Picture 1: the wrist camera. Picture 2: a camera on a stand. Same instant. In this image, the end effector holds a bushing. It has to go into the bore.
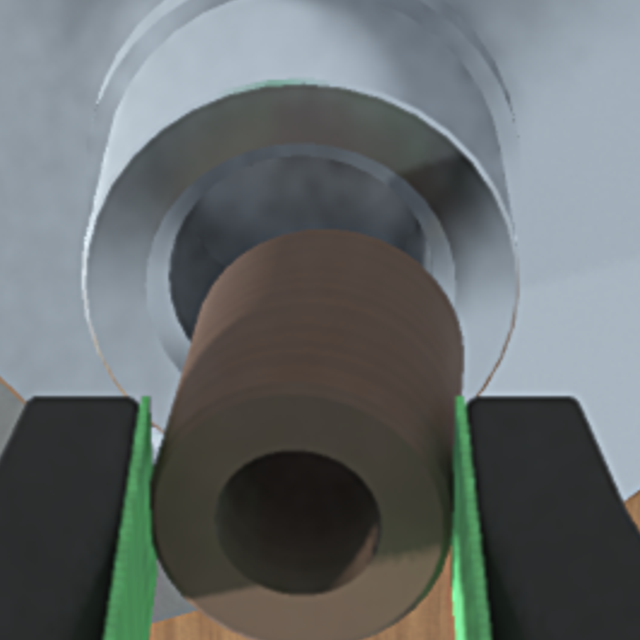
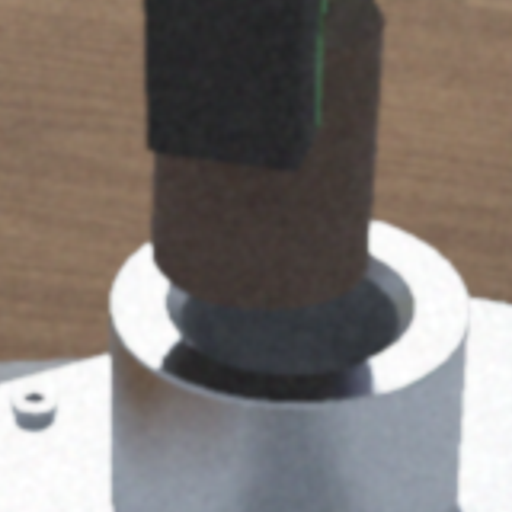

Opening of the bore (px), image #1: [300, 288]
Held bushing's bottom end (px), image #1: [329, 354]
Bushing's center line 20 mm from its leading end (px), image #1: [309, 459]
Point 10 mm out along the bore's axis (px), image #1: [299, 335]
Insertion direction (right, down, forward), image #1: [0.00, -0.47, 0.88]
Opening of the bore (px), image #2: [290, 302]
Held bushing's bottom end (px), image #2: [259, 256]
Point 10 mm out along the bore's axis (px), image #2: [293, 228]
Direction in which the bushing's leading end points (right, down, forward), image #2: [-0.06, 0.92, 0.39]
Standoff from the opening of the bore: 7.3 mm
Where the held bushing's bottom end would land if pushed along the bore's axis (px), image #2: [258, 311]
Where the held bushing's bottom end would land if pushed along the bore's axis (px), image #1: [329, 319]
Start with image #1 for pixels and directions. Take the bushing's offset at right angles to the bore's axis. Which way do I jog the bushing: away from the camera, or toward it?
toward
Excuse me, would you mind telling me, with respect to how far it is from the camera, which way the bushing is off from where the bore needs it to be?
Too far from the camera
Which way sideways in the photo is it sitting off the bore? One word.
right
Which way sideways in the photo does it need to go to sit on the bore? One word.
left
